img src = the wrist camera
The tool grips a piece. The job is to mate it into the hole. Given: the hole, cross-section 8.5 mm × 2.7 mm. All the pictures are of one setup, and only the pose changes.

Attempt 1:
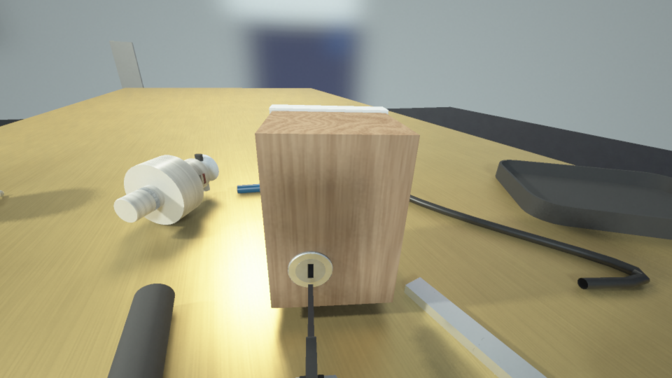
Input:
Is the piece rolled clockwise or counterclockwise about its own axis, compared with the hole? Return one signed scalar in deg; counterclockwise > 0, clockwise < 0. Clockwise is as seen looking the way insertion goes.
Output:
0
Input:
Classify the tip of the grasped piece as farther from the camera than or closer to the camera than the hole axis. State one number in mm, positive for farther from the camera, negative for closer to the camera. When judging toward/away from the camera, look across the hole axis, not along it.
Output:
0
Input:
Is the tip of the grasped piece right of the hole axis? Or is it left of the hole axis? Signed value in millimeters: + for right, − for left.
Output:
0
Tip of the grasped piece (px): [310, 286]
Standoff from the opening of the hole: 10 mm

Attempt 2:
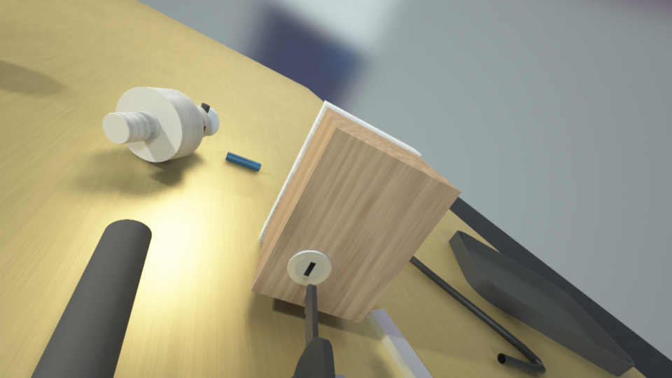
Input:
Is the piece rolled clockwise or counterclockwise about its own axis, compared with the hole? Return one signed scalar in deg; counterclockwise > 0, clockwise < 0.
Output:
0
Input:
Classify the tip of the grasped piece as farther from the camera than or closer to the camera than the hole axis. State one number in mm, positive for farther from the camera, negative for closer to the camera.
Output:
0
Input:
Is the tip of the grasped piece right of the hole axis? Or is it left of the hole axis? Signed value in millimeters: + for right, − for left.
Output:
0
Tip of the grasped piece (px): [309, 286]
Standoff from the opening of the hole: 11 mm

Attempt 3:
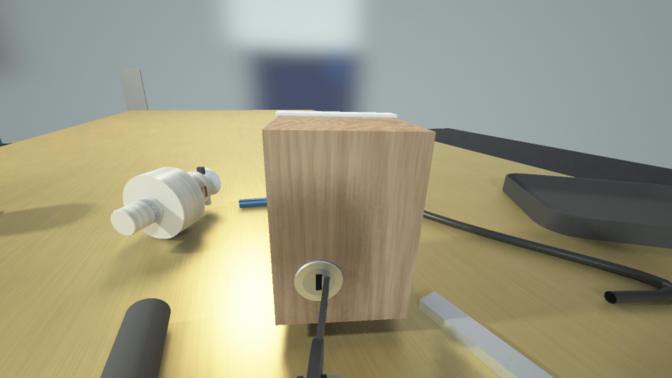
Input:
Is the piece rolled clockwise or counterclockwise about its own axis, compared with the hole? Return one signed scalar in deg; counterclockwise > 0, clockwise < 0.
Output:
0
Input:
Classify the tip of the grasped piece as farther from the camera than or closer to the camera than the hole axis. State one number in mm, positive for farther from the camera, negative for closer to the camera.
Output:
-2
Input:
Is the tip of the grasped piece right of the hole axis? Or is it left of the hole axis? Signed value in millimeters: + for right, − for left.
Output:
4
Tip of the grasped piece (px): [327, 278]
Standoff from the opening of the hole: 1 mm

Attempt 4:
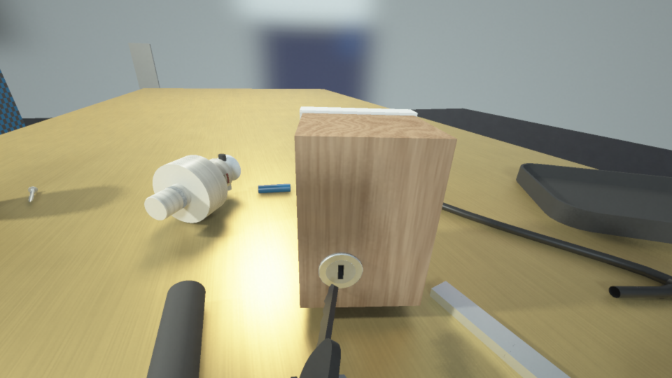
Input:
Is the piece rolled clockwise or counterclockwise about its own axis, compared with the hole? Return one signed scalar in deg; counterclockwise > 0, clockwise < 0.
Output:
-29
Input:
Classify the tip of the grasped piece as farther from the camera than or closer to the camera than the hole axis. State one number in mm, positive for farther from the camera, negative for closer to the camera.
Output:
-1
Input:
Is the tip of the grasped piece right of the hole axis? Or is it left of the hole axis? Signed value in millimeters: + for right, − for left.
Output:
-4
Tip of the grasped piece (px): [332, 286]
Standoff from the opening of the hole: 10 mm

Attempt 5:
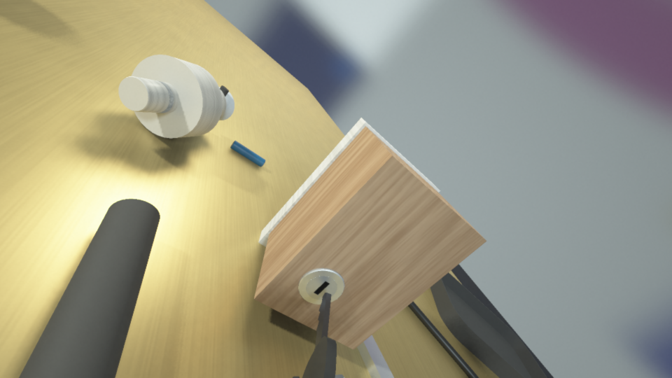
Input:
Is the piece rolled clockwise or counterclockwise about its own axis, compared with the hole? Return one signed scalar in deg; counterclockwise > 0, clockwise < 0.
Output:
16
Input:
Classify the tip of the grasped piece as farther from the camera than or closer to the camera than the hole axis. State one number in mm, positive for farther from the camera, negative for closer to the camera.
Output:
1
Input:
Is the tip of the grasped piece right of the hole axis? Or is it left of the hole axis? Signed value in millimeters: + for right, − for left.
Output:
2
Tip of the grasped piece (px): [325, 295]
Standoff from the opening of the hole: 3 mm

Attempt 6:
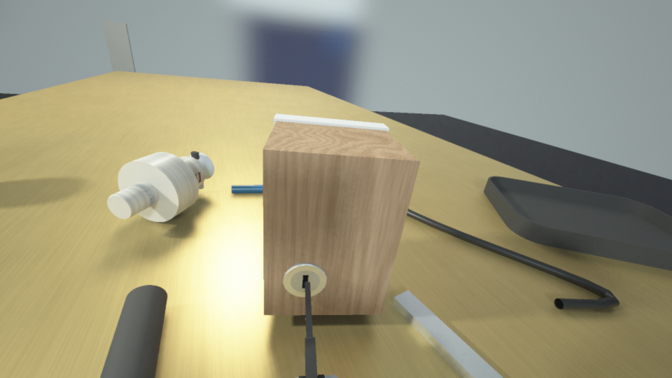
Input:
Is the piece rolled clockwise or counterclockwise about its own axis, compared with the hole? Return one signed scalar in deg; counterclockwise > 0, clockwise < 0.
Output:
4
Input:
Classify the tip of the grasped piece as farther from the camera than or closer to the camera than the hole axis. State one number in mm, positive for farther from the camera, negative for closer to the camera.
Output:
-9
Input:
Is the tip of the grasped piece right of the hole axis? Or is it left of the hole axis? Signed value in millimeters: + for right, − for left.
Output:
1
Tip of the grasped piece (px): [307, 283]
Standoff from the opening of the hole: 11 mm

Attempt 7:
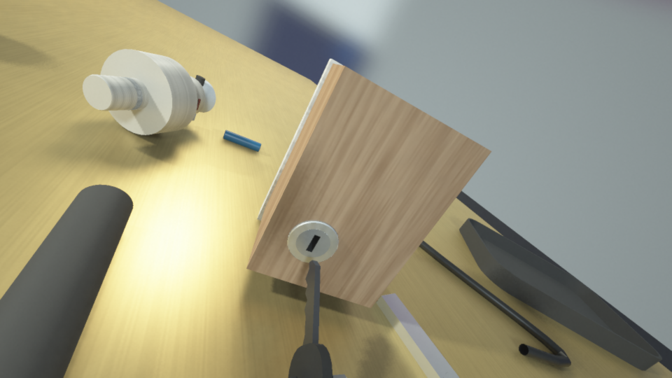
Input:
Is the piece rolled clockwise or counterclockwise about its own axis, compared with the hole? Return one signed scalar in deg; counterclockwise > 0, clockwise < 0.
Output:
-2
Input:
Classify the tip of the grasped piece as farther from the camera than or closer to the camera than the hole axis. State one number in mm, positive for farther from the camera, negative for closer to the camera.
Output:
3
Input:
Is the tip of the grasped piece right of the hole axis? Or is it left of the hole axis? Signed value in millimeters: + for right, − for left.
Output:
0
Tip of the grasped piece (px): [313, 261]
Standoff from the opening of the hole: 7 mm
